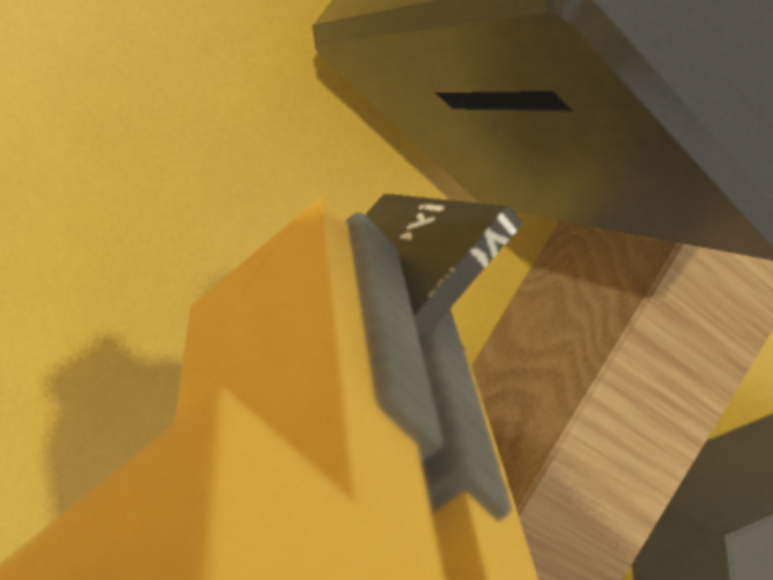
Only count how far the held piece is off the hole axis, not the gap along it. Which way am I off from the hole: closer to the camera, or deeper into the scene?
Closer to the camera.

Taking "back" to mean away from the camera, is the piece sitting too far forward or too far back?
too far forward

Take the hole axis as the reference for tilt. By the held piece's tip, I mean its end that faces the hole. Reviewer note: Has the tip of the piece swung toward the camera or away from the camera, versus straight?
The tip has swung 5° away from the camera.

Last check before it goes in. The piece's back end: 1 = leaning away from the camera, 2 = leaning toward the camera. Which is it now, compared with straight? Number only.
2

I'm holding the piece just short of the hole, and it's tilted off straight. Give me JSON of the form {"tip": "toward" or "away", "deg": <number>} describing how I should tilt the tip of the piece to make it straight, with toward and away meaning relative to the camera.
{"tip": "toward", "deg": 5}

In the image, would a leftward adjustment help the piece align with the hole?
Yes

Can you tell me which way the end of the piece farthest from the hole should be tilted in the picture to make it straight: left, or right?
Right
